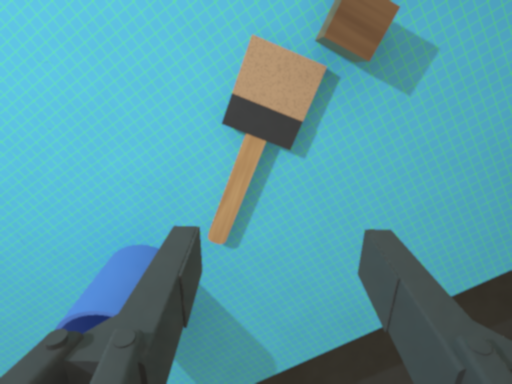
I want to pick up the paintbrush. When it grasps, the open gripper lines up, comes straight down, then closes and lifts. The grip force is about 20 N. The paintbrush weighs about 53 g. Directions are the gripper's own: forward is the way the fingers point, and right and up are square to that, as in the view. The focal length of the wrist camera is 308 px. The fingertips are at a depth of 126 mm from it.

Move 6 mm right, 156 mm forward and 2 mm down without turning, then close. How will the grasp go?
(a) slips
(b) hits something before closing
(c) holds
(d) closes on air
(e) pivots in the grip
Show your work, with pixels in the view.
Open fingertips: [239, 154] and [313, 155]
Their height above the table: 5 mm
Way in: a finger hits the paintbrush at [238, 167].
Answer: b

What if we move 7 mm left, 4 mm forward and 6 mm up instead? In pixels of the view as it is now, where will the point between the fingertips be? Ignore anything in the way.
[265, 232]

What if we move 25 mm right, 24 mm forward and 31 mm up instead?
[336, 161]
